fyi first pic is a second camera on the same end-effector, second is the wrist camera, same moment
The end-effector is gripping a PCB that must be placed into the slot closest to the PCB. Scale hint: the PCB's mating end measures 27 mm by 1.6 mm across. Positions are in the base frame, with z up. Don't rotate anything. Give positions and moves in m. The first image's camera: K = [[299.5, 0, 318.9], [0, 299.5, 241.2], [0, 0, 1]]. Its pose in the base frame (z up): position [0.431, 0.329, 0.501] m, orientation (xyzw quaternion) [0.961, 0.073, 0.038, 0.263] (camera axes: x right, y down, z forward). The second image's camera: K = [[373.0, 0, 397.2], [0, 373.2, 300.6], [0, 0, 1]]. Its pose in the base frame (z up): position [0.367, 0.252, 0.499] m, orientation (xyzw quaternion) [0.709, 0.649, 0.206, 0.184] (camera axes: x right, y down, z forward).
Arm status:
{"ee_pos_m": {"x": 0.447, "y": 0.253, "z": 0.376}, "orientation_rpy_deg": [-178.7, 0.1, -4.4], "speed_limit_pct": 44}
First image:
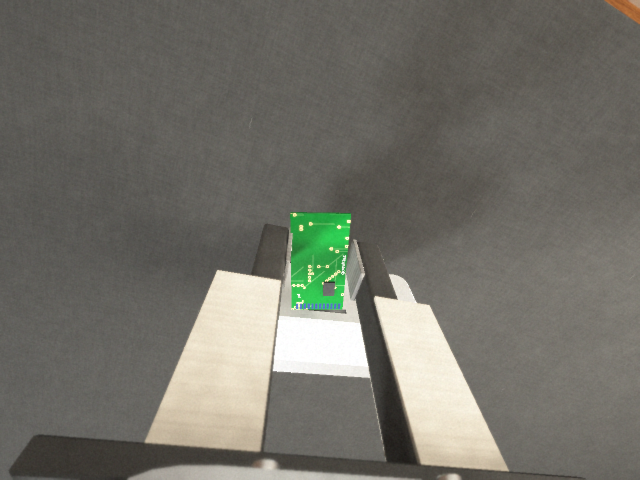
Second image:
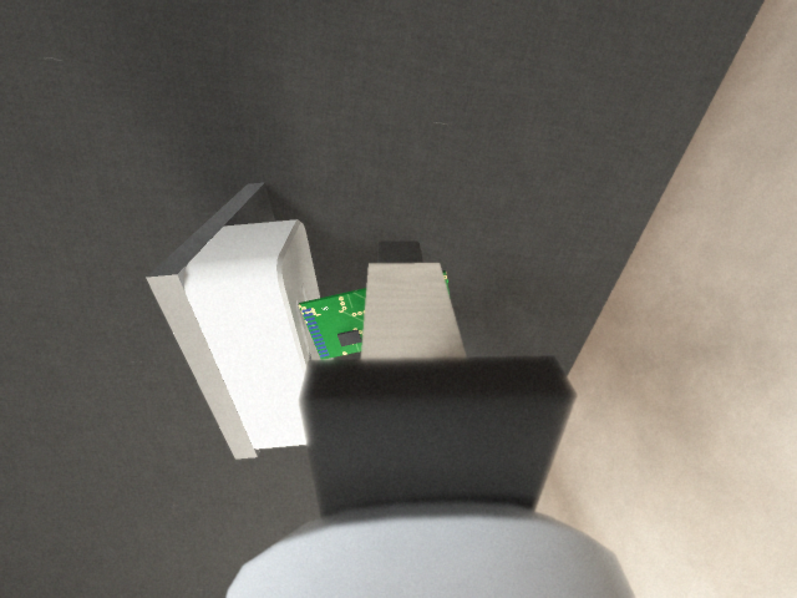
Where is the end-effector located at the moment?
{"x": 0.447, "y": 0.253, "z": 0.376}
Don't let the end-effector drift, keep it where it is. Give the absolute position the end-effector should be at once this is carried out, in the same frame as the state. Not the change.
{"x": 0.447, "y": 0.253, "z": 0.376}
